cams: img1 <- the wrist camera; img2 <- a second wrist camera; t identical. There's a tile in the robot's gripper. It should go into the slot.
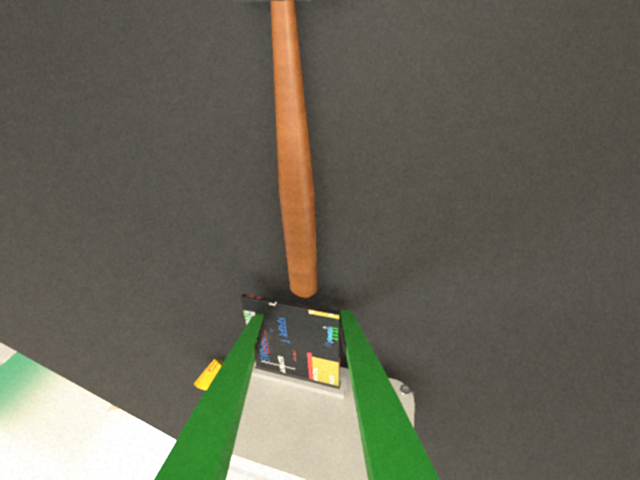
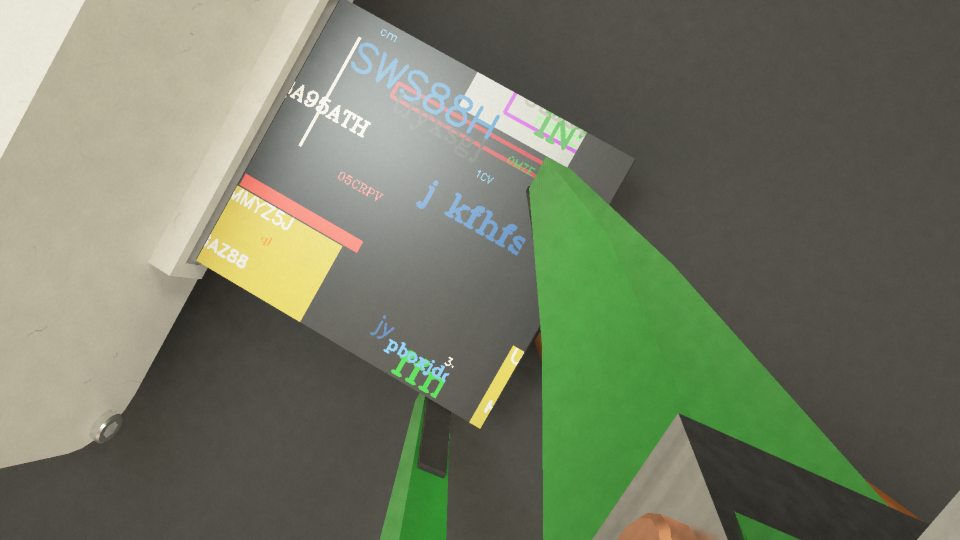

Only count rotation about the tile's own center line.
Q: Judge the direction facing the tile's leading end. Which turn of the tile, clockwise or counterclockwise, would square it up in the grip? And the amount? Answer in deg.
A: clockwise, 17.9°

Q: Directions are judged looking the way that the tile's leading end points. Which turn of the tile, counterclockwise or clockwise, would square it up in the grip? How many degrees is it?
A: counterclockwise, 17.9°

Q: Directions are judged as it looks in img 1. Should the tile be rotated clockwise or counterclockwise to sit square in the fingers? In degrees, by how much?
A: counterclockwise, 17.9°

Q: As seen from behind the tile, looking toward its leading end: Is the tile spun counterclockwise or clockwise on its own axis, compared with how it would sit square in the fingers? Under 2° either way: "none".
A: clockwise
